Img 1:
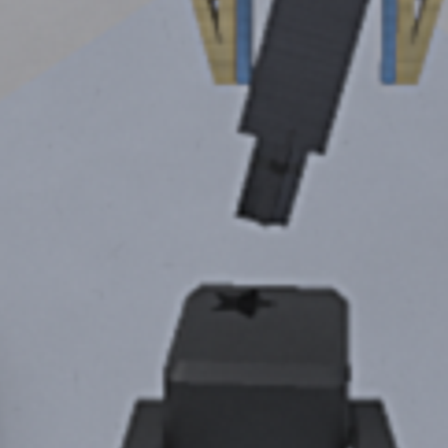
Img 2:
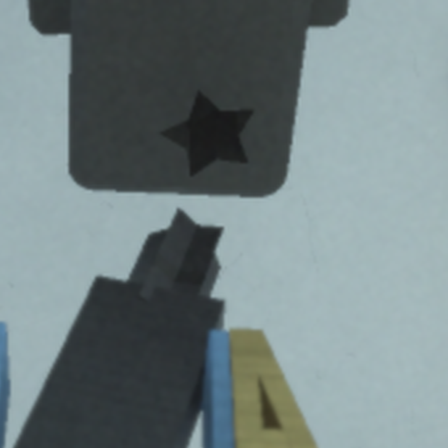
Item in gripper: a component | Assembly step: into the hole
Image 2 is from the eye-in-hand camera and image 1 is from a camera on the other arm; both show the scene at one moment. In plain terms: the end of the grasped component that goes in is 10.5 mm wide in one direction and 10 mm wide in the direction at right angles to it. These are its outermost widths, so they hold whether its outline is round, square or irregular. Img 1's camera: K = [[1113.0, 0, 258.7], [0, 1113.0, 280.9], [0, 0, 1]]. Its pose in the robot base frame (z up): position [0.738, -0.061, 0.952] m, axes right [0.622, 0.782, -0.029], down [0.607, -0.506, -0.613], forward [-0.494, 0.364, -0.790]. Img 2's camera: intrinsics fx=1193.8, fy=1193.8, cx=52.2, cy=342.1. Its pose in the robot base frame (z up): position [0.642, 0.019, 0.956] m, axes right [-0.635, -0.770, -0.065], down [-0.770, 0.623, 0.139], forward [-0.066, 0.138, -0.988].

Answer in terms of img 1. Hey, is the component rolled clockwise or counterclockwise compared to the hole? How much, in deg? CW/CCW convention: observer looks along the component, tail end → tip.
1 degree counterclockwise

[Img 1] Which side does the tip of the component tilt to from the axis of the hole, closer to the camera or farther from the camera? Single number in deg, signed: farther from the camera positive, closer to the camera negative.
-6

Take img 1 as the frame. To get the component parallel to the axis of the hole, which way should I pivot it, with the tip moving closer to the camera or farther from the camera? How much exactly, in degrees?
6 degrees farther

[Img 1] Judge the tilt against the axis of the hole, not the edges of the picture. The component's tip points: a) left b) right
a

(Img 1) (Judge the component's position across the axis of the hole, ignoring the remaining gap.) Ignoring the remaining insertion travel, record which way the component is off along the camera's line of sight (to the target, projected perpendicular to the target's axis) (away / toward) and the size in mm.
Away, 9 mm

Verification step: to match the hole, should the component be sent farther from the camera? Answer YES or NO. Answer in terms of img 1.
NO
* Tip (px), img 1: [258, 219]
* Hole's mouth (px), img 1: [242, 302]
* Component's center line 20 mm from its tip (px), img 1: [288, 113]
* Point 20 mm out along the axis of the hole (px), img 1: [242, 197]
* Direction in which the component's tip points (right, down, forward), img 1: [-0.26, 0.92, 0.29]
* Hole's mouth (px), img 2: [210, 135]
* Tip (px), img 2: [189, 239]
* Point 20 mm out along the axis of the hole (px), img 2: [215, 210]
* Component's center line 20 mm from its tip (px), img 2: [148, 340]
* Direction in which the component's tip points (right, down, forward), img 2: [0.33, -0.66, 0.68]
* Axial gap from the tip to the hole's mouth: 13 mm
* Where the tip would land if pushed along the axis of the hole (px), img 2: [188, 191]
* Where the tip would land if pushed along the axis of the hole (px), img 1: [258, 283]
